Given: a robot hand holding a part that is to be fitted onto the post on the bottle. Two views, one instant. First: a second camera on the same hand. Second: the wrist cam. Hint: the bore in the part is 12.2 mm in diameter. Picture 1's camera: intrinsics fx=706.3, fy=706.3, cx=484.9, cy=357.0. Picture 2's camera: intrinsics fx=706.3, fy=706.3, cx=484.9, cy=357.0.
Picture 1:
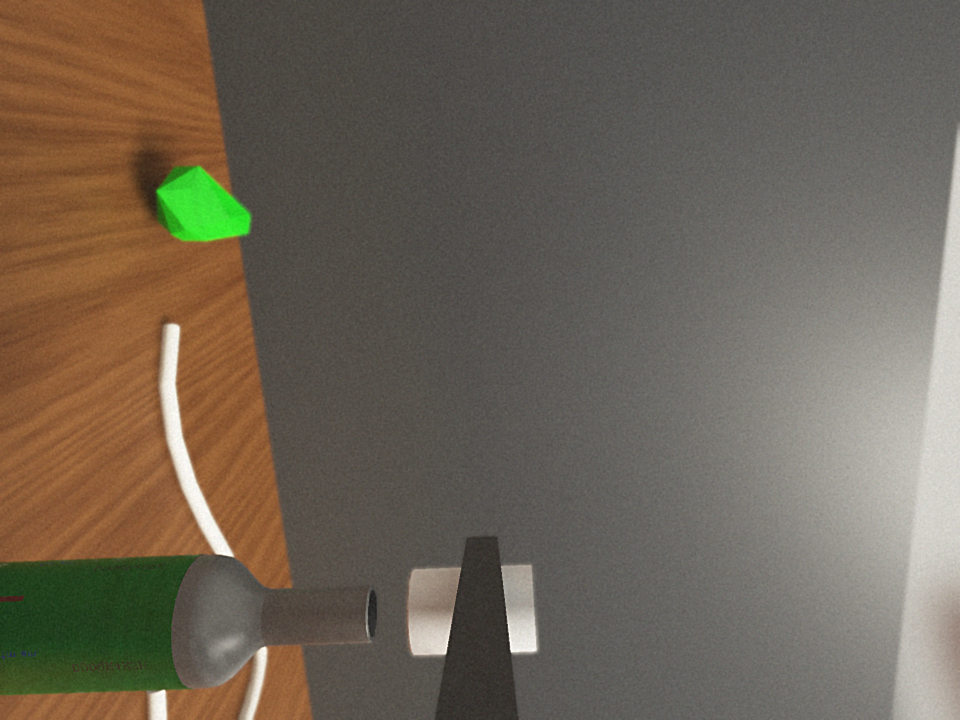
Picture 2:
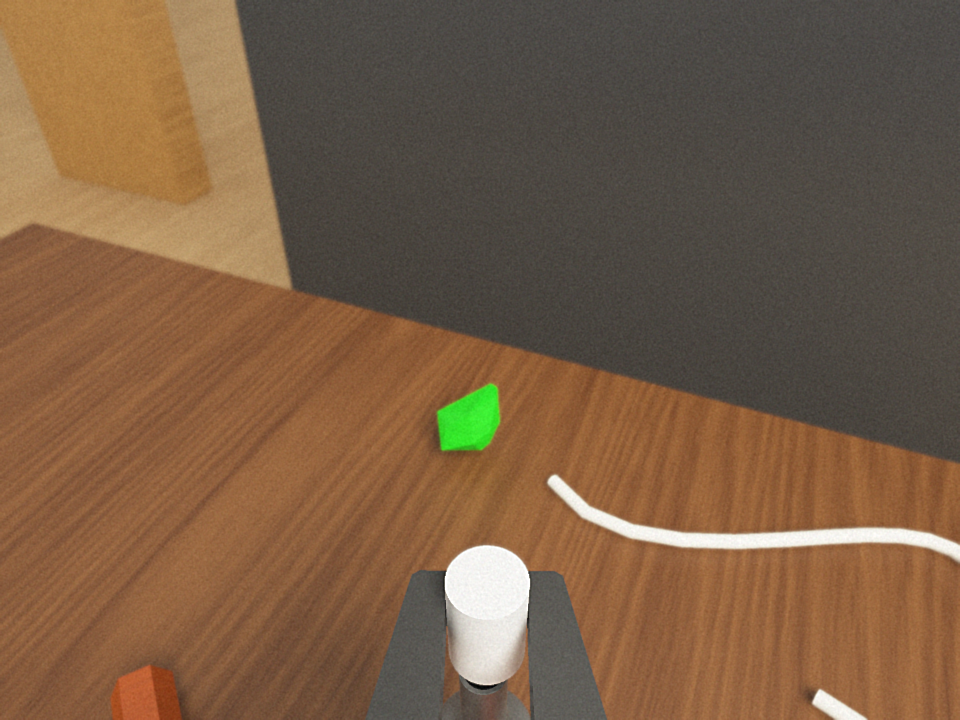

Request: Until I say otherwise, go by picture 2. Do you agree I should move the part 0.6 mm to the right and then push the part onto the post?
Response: No. That move goes the wrong way. Shift the part 0.6 mm to the left. Then slide it straight on.
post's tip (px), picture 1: [372, 613]
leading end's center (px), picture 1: [413, 611]
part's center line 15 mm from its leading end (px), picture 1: [491, 608]
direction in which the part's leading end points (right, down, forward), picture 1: [-1.00, 0.05, 0.04]
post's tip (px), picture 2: [483, 669]
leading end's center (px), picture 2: [486, 648]
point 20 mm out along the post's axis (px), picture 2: [483, 616]
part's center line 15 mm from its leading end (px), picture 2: [487, 606]
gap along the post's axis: 7.7 mm
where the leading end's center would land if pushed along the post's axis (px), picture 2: [486, 667]
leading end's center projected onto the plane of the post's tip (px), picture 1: [373, 612]
